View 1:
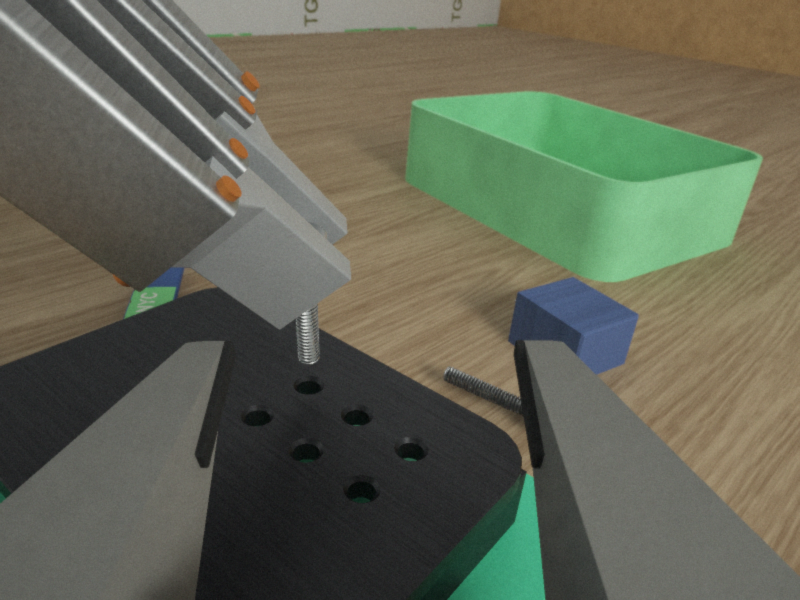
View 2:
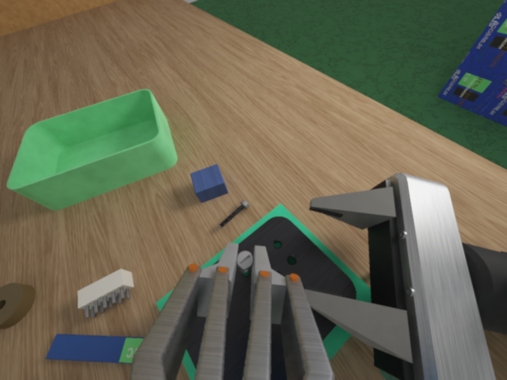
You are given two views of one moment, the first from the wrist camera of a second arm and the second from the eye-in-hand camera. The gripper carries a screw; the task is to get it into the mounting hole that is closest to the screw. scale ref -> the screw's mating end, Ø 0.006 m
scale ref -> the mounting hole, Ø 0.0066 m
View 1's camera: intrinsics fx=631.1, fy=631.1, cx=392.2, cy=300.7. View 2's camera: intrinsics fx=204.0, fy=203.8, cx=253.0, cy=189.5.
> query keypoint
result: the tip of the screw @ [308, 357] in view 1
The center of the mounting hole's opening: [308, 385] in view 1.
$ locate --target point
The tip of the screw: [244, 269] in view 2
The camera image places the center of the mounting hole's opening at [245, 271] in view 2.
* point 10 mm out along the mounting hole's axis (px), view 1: [309, 355]
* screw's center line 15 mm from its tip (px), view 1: [306, 315]
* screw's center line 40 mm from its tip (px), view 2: [245, 259]
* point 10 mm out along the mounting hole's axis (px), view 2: [243, 269]
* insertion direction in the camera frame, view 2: [0.10, 0.54, 0.83]
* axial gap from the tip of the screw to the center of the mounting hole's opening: 9.5 mm
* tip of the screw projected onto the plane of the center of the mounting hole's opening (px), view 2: [245, 271]
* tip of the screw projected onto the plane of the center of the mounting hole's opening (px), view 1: [308, 385]
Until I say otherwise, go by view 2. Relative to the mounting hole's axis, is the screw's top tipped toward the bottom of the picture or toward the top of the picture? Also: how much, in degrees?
down, 3°
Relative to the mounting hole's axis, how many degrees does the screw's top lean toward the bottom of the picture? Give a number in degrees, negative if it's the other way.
+3
